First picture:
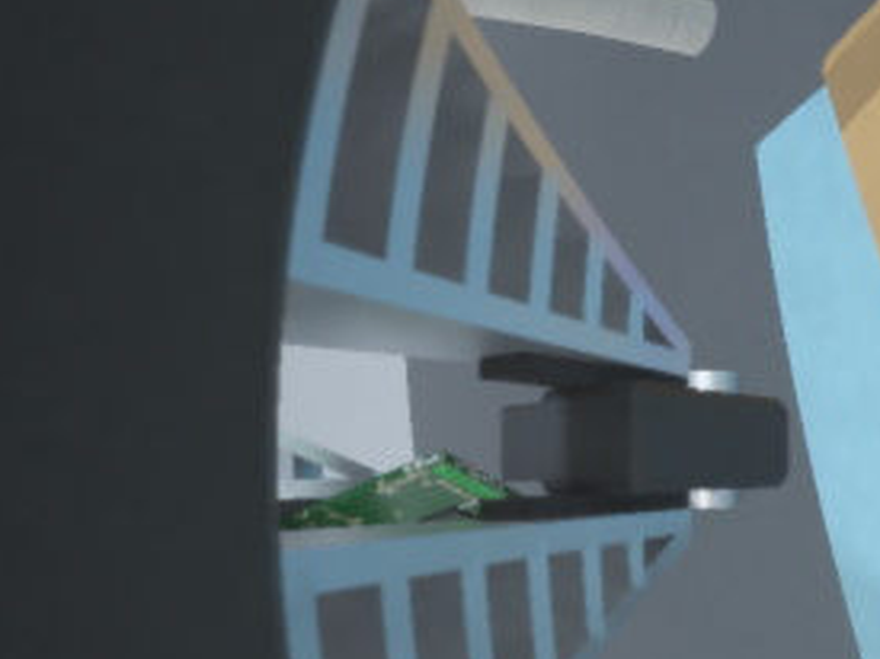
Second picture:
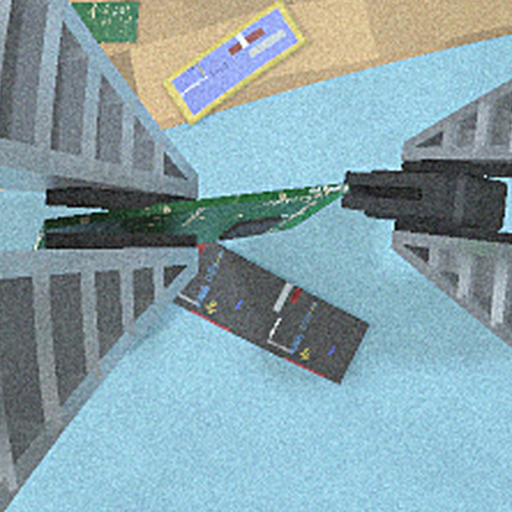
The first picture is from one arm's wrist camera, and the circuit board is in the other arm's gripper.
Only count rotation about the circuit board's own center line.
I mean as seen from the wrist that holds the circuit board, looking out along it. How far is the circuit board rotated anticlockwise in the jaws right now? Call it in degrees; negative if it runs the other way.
+17
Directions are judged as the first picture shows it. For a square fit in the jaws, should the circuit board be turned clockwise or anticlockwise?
Anticlockwise
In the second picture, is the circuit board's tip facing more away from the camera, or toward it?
Away
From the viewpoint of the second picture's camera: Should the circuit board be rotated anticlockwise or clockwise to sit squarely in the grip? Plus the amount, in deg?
Clockwise, 17°
